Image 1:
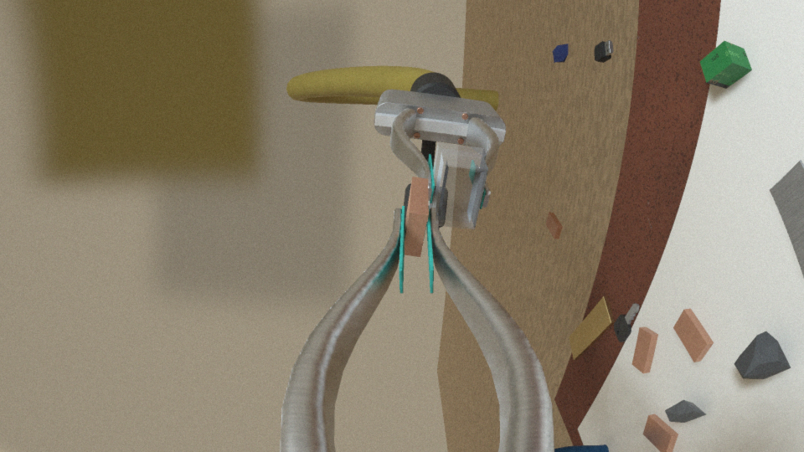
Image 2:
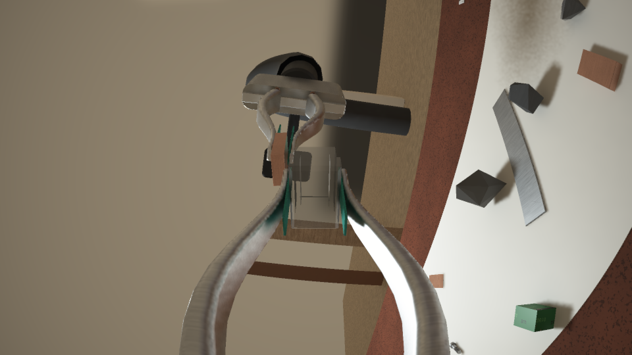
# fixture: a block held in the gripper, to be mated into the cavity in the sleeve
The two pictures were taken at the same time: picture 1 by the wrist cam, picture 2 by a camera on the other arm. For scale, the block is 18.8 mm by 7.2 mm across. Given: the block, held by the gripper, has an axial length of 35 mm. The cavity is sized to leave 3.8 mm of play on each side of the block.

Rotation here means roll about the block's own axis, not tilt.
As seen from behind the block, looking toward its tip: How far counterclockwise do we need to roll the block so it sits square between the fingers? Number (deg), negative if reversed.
9
